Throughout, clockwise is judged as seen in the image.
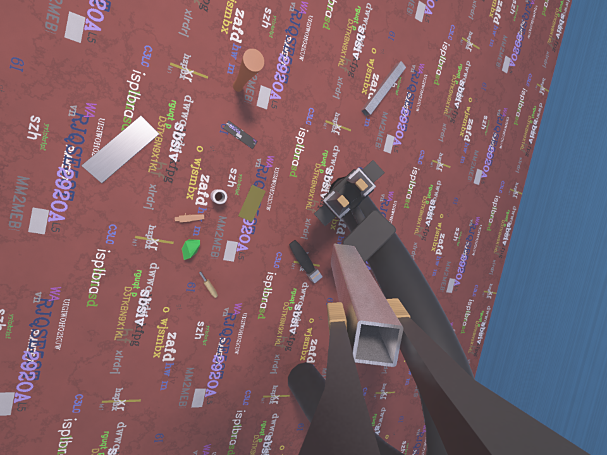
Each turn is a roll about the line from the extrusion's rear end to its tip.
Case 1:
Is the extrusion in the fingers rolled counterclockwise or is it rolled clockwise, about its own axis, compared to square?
Clockwise
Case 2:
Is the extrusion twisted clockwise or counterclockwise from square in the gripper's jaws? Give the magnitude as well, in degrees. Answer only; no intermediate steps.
Clockwise, 11.6°
